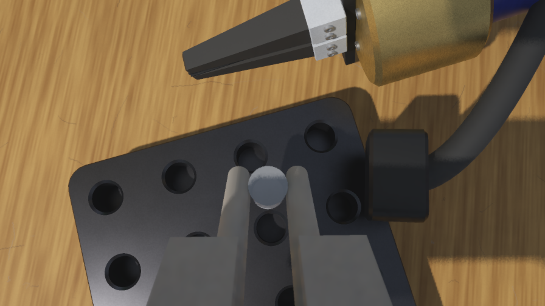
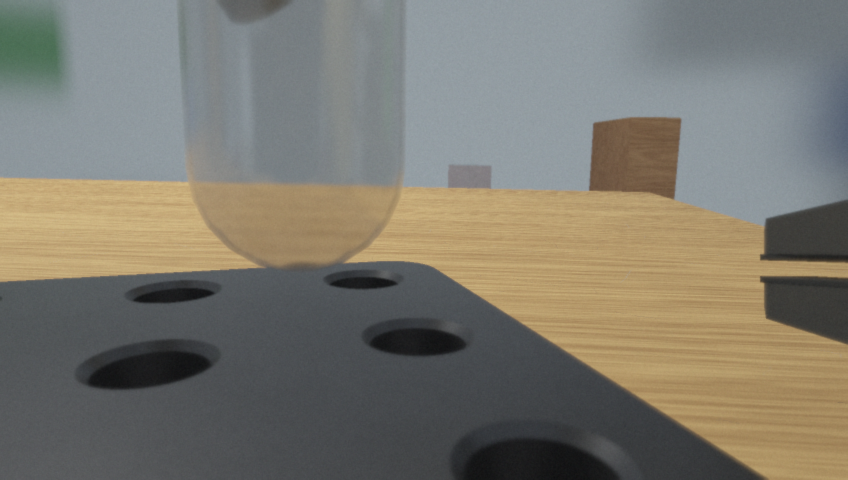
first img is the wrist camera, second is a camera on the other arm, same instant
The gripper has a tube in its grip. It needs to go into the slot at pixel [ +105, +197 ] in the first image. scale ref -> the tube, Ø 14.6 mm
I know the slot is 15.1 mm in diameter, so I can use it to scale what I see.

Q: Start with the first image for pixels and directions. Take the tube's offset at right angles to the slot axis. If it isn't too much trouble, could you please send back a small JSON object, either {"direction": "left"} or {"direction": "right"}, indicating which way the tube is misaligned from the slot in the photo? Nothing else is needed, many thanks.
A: {"direction": "right"}
